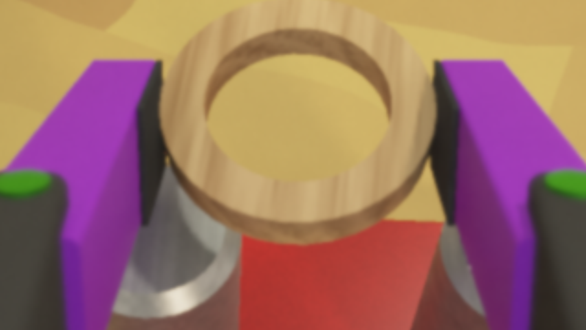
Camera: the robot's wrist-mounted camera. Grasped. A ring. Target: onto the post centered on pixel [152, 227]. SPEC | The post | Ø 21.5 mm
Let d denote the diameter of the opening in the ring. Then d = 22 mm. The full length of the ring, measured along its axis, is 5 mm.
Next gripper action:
Swing the ring's top 3° right, pivoting on its lower end. Shift the ring 17 mm left and 9 mm toward the camera. Then slide it straight on.

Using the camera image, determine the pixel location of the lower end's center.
(297, 126)

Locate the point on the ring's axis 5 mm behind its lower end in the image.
(297, 102)

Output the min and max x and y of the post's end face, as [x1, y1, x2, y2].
[79, 166, 224, 293]

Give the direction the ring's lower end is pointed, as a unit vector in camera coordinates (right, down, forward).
[0.00, 0.63, 0.78]

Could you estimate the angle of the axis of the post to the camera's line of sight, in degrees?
30°

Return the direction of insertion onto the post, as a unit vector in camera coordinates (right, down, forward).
[-0.06, 0.63, 0.77]

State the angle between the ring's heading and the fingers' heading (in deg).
55°

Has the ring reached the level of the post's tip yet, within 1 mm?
No

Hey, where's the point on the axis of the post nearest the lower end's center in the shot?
(148, 189)

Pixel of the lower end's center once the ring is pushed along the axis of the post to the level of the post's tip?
(294, 165)
